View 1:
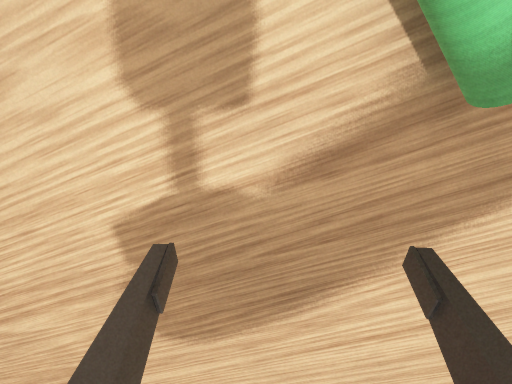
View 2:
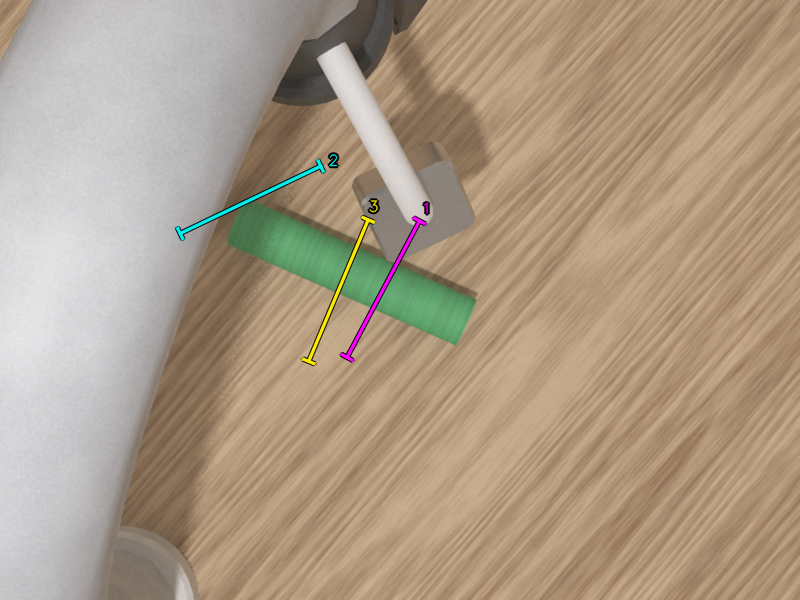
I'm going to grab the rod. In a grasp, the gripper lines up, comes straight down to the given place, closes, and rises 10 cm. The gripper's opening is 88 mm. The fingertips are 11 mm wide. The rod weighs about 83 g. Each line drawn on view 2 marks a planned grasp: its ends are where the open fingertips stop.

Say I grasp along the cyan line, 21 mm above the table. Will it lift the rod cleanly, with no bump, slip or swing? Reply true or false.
false
